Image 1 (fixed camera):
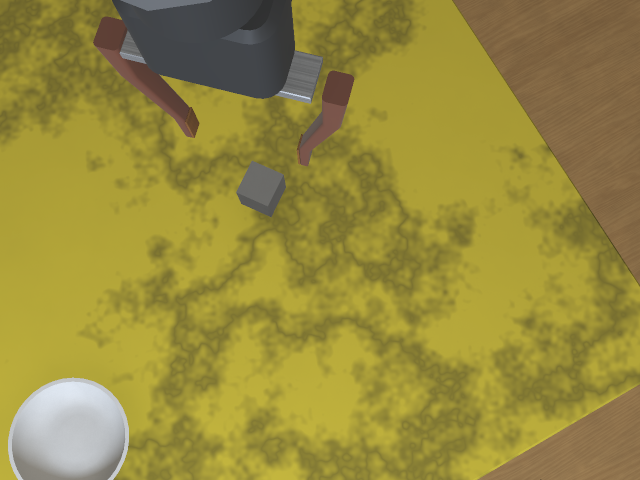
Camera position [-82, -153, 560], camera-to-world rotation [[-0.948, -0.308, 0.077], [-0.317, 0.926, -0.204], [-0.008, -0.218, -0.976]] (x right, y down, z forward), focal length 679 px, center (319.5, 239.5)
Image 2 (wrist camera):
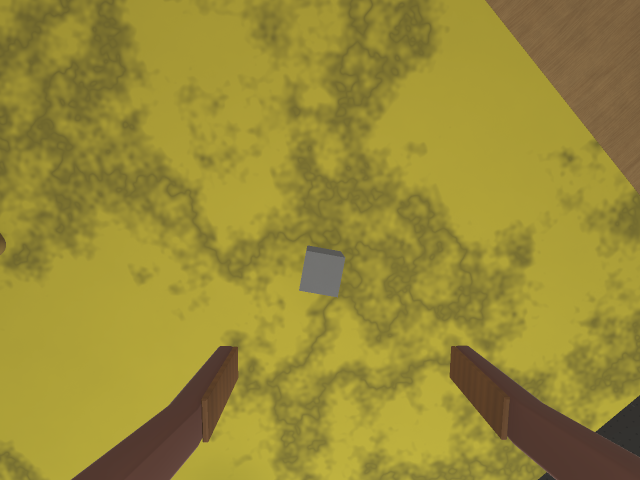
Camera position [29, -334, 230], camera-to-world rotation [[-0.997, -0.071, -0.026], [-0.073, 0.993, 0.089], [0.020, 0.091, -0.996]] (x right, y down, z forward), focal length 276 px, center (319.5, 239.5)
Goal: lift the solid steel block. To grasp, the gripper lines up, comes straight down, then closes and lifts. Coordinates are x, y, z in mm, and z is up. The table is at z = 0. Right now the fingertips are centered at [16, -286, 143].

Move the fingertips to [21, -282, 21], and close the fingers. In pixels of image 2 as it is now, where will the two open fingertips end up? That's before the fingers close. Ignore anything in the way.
[274, 282] and [365, 283]

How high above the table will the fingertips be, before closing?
21 mm

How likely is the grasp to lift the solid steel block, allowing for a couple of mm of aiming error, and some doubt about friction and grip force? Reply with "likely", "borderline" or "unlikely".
likely
